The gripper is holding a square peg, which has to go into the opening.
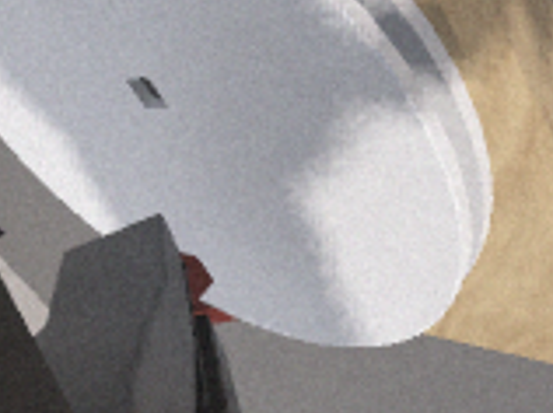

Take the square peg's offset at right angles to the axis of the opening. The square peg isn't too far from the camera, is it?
Yes, it is.

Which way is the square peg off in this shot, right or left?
It's off to the right.

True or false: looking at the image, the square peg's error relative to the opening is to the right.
True
